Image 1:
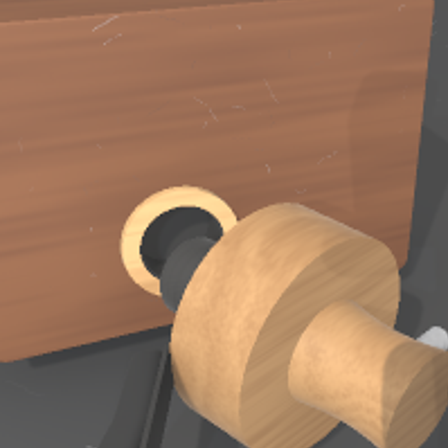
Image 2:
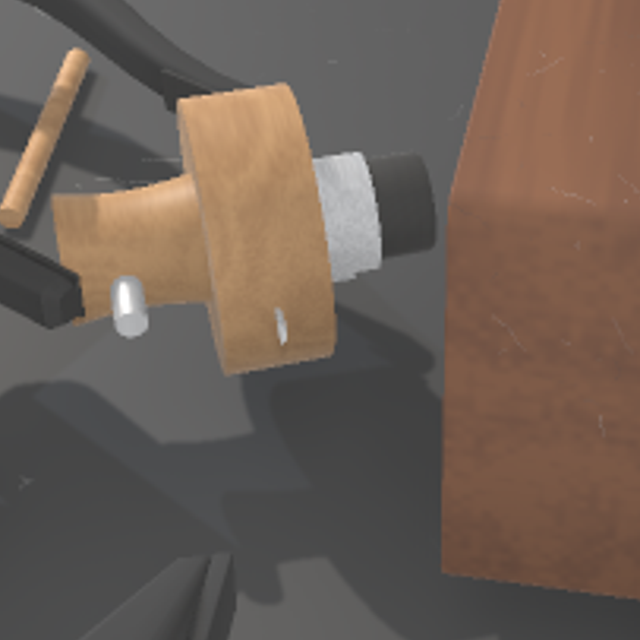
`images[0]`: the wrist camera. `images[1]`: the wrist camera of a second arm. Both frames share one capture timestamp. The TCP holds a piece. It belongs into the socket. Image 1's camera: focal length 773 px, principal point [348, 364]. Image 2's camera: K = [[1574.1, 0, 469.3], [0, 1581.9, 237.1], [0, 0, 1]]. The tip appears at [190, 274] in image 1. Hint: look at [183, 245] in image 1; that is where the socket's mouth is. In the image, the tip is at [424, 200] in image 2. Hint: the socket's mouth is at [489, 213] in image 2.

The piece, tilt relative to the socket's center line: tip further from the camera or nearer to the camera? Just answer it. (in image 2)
further
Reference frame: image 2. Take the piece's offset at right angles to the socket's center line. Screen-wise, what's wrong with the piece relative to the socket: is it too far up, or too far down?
It's too far up on the screen.
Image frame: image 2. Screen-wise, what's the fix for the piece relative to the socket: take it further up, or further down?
Take it further down on the screen.
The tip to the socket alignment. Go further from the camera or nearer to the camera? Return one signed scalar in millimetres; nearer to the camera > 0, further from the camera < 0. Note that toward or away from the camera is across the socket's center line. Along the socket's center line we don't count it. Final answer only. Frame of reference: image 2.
1.8
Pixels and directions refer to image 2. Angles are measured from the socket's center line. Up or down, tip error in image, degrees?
Up 15°
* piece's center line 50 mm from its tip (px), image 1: [383, 384]
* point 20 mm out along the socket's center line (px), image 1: [213, 293]
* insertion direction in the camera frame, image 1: [-0.45, -0.58, 0.68]
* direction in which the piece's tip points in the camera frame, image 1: [-0.77, -0.44, 0.46]
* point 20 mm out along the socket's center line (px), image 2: [368, 200]
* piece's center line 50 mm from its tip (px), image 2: [117, 252]
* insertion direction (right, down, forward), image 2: [0.99, 0.11, -0.10]
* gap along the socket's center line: 11.0 mm
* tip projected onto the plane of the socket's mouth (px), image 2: [490, 207]
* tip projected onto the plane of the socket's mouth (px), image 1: [174, 248]
